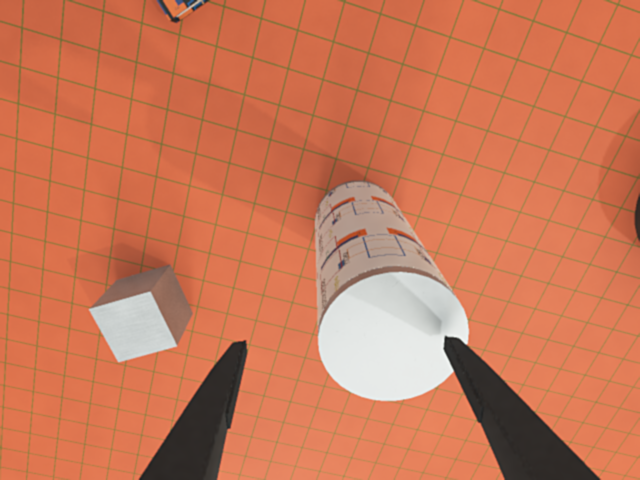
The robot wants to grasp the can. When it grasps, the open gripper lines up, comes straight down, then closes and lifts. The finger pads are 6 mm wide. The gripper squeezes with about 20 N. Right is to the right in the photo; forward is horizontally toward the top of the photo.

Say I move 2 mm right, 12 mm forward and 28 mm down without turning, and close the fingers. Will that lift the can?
No

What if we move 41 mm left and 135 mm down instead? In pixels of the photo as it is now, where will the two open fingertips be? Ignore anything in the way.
(211, 221) and (318, 219)

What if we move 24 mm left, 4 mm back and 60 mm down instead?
(212, 280) and (355, 278)
